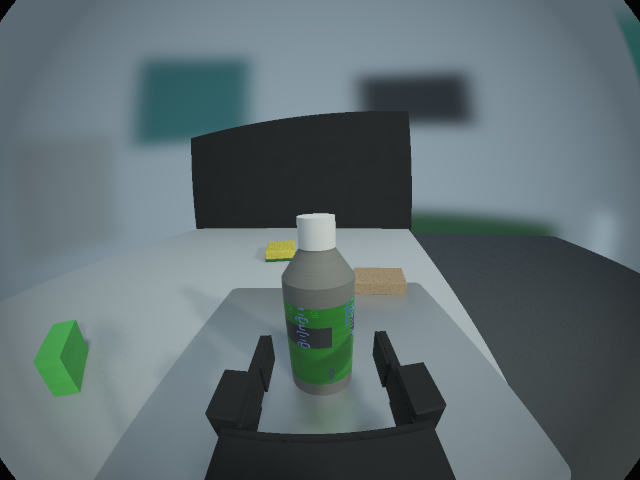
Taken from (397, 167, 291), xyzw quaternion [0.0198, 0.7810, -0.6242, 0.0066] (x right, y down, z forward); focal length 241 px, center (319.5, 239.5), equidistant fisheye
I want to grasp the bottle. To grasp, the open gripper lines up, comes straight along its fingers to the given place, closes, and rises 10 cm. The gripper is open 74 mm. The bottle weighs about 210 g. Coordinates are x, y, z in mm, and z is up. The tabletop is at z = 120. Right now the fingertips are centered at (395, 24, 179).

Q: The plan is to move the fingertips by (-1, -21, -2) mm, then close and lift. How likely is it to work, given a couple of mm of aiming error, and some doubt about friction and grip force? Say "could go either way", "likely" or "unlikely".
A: could go either way
